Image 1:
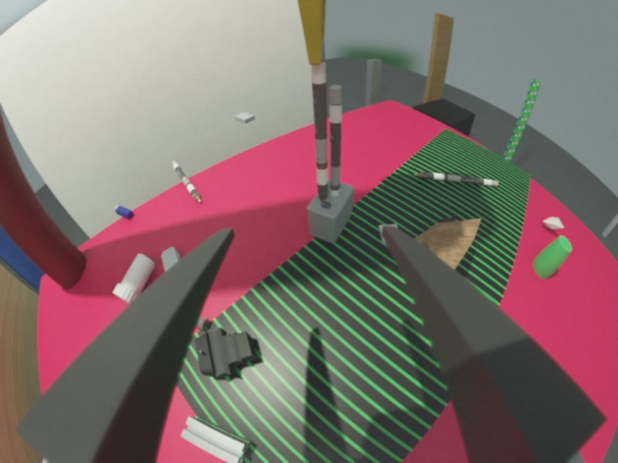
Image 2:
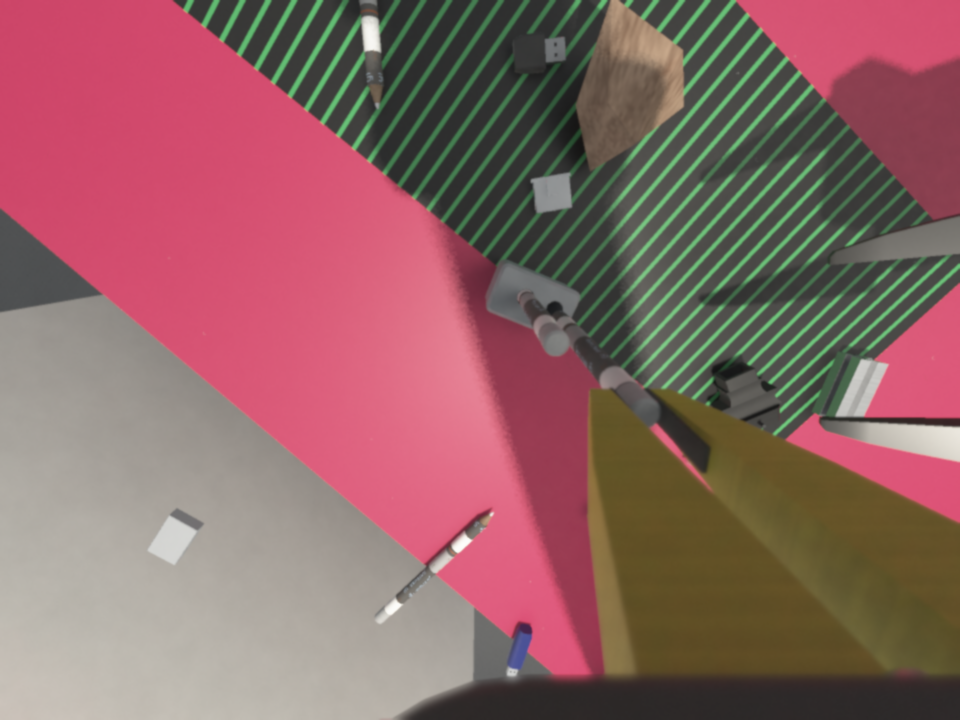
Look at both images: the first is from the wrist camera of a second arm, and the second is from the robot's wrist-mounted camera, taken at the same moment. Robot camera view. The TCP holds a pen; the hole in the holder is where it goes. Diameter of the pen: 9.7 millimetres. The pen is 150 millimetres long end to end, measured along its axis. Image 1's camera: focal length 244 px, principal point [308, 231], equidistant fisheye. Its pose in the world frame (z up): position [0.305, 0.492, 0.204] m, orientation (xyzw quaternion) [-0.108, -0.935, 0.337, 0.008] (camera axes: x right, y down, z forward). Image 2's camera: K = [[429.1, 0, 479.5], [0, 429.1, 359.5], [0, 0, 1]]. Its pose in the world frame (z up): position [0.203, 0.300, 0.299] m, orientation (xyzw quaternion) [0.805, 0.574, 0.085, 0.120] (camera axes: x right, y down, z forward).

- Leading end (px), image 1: [323, 205]
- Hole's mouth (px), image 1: [326, 204]
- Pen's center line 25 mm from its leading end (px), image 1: [322, 185]
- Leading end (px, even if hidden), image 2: [555, 314]
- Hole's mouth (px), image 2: [554, 309]
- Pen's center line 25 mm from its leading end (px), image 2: [563, 323]
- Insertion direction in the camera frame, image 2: [0.00, -0.29, 0.96]
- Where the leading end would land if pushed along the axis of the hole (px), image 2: [555, 314]
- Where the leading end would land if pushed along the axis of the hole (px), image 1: [323, 205]
